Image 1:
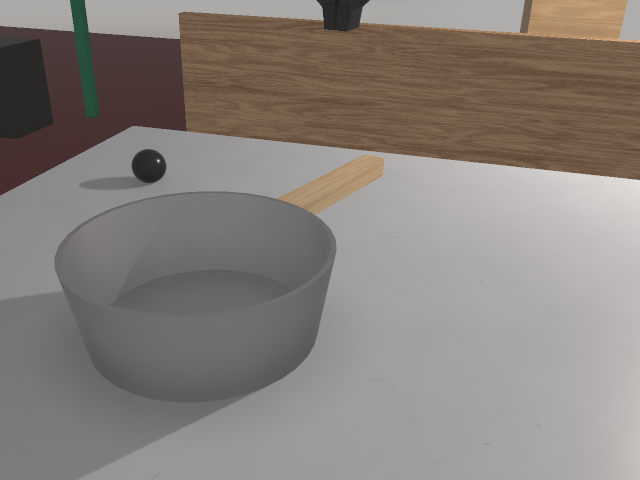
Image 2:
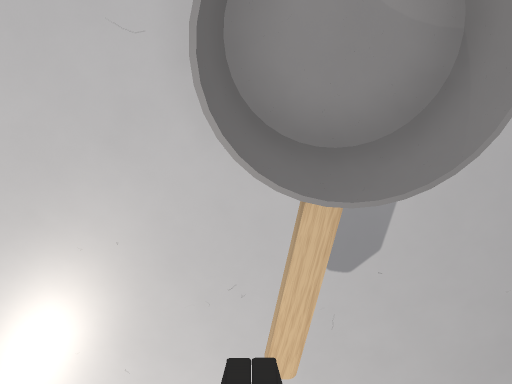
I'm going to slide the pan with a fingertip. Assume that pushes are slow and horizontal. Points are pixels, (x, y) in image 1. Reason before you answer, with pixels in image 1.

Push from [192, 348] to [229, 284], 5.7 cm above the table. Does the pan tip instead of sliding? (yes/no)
Center of mass: [212, 292]
The push is 5.7 cm up, and the edge of the base is 6.6 cm past the center of mass.
Tipping takes table friction over about 1.2, and most tables have less.
Answer: no
